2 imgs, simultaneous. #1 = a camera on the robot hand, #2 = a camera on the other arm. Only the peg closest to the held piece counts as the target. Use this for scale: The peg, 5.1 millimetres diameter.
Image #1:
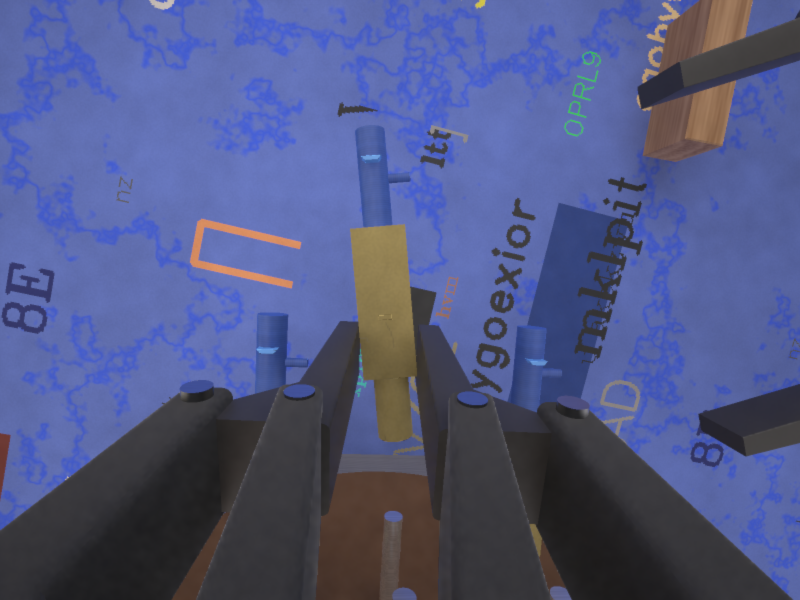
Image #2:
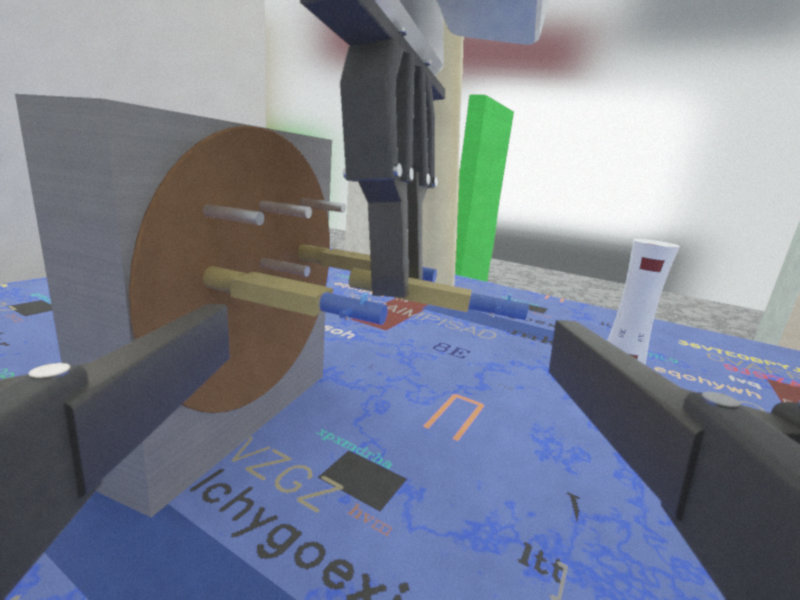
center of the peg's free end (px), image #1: (393, 516)
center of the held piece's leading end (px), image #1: (395, 435)
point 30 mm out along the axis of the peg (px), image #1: (400, 412)
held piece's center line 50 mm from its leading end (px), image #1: (380, 252)
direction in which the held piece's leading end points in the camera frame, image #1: [0.08, 0.99, 0.06]
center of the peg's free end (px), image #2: (307, 271)
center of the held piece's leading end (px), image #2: (351, 277)
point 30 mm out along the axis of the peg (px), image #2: (362, 282)
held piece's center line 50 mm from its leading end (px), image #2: (456, 298)
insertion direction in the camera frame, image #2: [-0.93, -0.19, 0.31]
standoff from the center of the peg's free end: 23.8 mm
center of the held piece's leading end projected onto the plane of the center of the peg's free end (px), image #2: (308, 269)
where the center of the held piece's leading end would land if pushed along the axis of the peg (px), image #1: (390, 518)
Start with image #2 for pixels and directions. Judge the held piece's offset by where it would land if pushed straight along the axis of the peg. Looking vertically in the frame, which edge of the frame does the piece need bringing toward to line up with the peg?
The bottom edge
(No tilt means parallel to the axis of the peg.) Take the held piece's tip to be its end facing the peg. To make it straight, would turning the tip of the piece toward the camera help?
No
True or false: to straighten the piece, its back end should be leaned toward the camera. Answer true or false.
true
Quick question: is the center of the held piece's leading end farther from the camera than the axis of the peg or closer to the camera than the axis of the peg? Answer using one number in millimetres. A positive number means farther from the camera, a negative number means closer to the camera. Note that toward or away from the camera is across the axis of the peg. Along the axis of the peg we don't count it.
0.6
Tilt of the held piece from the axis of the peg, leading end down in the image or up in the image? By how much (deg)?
0°
